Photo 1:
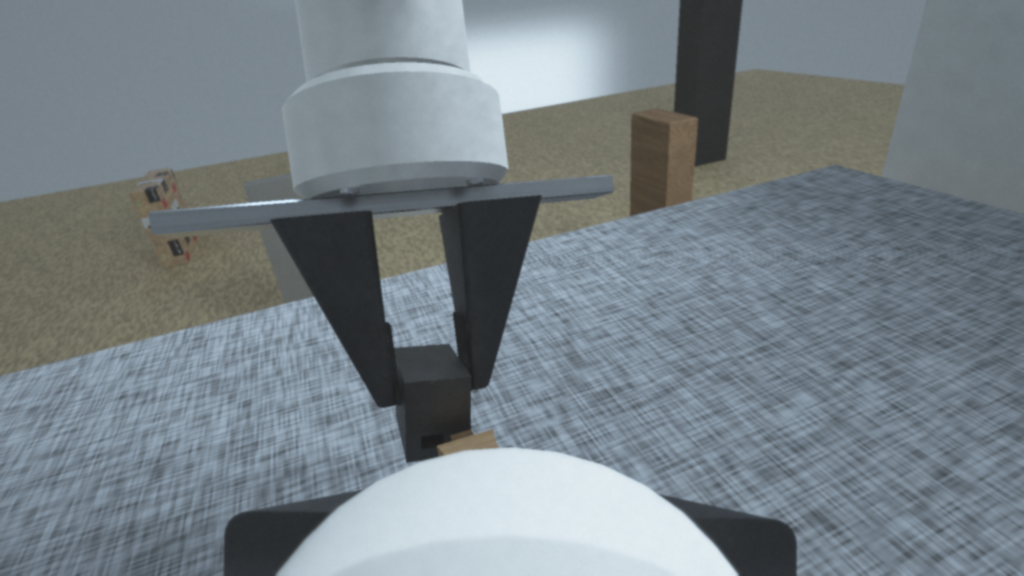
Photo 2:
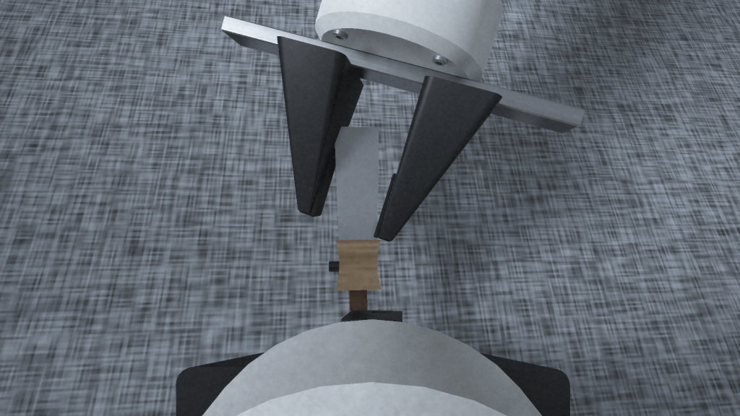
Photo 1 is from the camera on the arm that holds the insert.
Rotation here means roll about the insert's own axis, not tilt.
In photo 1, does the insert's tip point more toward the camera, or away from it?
away
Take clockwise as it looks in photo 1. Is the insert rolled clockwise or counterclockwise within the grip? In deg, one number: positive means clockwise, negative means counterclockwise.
-10
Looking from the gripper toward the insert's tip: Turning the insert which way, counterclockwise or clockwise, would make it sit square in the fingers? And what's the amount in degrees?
10° clockwise
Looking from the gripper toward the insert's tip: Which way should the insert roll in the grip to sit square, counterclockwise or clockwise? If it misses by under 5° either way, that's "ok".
clockwise
